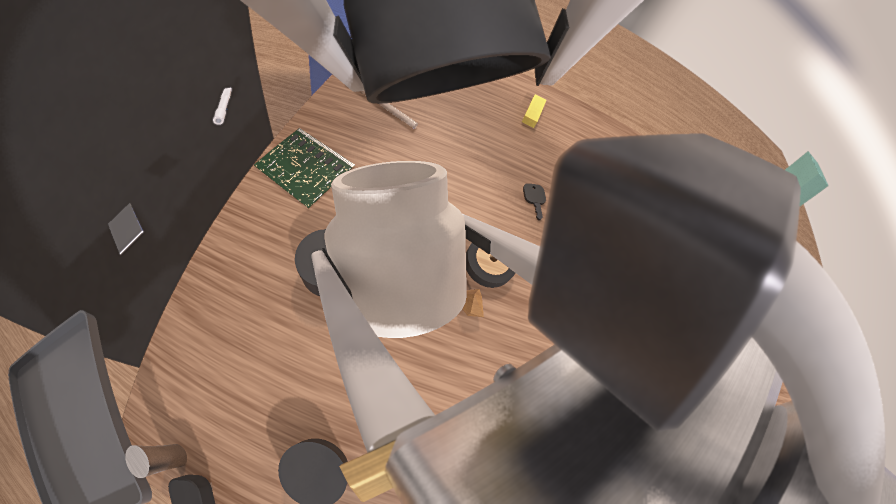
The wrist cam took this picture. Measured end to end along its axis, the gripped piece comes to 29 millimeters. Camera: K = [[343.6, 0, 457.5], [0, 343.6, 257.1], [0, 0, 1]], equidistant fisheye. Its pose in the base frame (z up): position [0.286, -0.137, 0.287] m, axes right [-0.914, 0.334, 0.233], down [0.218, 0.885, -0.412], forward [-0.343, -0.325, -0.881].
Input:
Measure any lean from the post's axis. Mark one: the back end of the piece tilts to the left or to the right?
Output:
left

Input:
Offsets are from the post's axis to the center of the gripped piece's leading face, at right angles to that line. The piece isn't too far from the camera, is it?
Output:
No, it isn't.

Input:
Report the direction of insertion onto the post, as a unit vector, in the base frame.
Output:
[0.00, 0.63, -0.78]

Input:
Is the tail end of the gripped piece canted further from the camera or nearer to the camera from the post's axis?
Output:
Further

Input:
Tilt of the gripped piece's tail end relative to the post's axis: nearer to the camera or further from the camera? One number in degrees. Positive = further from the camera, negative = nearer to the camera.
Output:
+9

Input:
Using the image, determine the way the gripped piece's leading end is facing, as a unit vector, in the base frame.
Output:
[-0.14, 0.77, -0.62]

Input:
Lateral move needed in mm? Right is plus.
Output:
-24.2 mm

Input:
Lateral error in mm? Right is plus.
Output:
24.2 mm

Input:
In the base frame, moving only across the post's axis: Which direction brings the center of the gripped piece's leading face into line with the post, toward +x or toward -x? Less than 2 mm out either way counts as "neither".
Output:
+x
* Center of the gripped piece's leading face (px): (458, 78)
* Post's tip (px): (388, 173)
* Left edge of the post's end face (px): (334, 179)
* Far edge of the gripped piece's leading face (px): (452, 91)
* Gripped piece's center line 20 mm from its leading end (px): (441, 14)
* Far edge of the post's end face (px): (392, 161)
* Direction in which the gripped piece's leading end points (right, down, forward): [0.24, 0.91, 0.35]
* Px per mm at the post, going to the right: 2.6
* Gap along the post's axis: 33.8 mm
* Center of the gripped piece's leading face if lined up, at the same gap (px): (381, 85)
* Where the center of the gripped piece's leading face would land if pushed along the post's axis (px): (462, 193)
